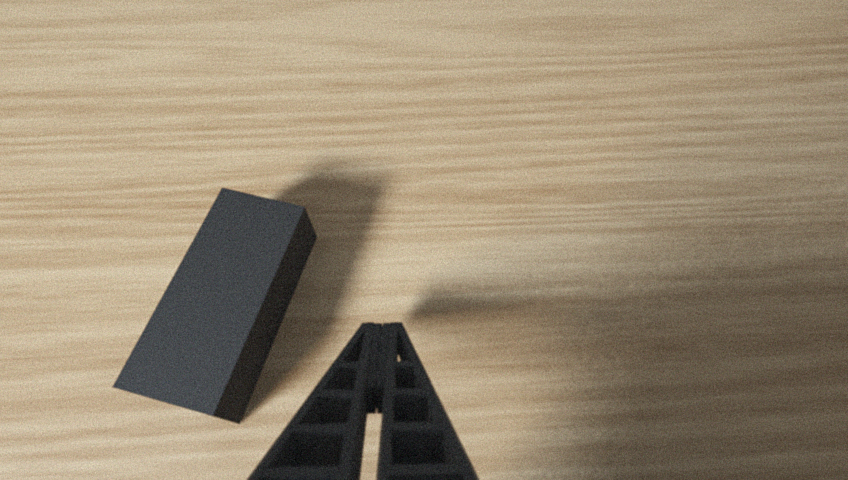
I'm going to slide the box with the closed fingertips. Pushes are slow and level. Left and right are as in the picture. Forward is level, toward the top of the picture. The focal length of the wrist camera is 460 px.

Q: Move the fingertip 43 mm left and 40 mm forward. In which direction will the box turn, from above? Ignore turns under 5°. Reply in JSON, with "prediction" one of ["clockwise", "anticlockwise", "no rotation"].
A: {"prediction": "anticlockwise"}
